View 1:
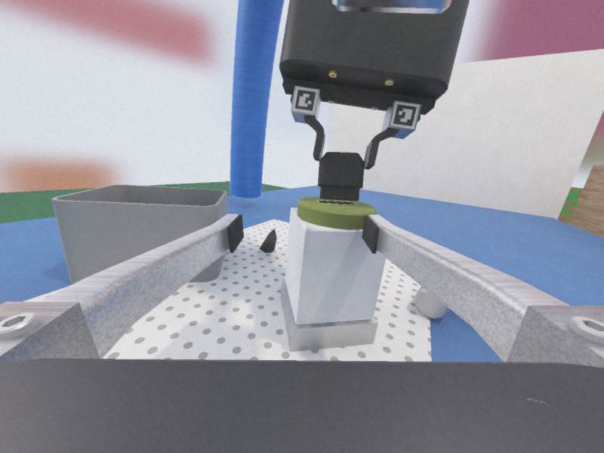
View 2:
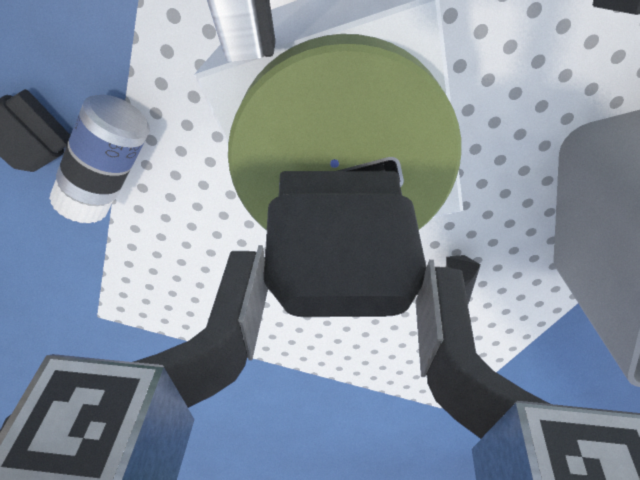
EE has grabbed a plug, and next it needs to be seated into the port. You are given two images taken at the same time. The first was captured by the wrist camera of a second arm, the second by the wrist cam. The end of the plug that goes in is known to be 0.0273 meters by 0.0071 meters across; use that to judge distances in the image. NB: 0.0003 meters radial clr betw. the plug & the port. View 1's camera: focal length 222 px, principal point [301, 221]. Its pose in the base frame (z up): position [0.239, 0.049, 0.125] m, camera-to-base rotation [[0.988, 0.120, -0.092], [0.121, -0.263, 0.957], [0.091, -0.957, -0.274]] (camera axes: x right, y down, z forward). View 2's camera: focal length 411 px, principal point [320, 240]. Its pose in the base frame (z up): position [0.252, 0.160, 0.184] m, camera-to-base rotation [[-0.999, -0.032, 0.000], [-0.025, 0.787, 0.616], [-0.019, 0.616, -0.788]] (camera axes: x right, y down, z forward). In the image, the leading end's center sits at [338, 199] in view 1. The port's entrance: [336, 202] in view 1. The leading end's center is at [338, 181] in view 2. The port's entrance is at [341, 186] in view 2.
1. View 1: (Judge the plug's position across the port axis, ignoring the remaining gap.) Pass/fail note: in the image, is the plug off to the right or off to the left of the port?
Off to the right
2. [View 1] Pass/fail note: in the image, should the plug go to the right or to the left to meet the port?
To the left
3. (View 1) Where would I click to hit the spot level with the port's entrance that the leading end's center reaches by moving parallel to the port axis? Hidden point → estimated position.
[338, 203]
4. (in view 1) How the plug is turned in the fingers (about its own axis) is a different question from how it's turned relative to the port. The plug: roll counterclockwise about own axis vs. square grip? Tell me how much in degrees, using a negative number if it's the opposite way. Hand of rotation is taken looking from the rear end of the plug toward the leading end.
-2
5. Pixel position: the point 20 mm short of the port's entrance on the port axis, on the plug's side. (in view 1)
[340, 174]
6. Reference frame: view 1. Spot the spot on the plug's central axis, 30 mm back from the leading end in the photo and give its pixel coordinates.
[341, 157]
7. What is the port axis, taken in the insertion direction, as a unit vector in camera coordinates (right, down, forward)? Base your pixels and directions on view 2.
[0.02, -0.62, 0.79]
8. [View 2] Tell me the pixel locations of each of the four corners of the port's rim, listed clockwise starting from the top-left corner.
[283, 187], [395, 158], [401, 185], [293, 212]
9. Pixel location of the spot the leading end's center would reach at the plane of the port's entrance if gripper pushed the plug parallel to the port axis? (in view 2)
[338, 175]
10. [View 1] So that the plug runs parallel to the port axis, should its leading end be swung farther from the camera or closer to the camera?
farther
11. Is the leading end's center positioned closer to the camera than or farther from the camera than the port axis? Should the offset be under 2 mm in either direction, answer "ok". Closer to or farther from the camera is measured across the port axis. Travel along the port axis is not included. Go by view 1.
closer
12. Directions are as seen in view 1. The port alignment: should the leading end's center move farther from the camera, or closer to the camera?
farther
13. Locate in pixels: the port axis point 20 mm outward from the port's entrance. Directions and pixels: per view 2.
[344, 236]
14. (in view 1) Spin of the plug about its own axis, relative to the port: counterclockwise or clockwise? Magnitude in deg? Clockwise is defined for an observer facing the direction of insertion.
clockwise, 19°
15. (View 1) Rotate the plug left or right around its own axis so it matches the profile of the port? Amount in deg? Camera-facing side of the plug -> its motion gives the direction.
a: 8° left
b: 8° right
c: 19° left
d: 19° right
d
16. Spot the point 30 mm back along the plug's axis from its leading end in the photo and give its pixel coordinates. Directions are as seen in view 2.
[346, 294]
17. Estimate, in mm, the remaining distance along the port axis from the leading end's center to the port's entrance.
3 mm
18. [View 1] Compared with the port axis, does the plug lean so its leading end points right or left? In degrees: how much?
right, 4°
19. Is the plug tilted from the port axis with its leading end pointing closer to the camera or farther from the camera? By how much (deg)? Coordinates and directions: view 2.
closer, 16°
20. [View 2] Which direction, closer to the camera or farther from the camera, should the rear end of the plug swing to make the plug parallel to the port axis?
closer
